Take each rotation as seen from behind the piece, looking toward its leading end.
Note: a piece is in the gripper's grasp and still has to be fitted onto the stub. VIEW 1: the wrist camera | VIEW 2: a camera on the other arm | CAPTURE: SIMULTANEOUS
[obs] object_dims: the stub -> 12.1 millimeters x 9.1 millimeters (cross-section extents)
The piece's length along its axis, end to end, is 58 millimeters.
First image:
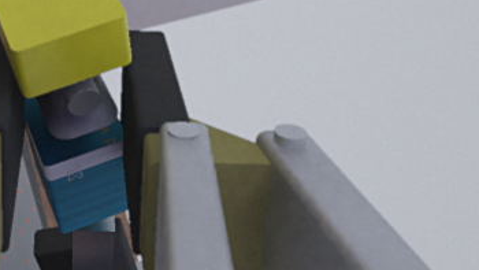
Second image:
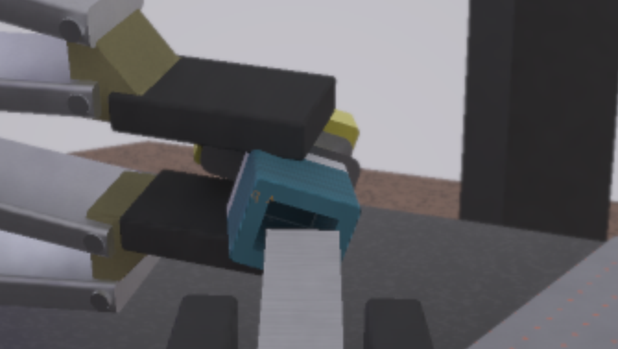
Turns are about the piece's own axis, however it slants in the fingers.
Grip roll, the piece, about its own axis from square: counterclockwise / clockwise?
counterclockwise
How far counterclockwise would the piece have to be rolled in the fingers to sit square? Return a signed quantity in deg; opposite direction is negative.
-19
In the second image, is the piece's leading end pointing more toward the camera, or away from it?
toward
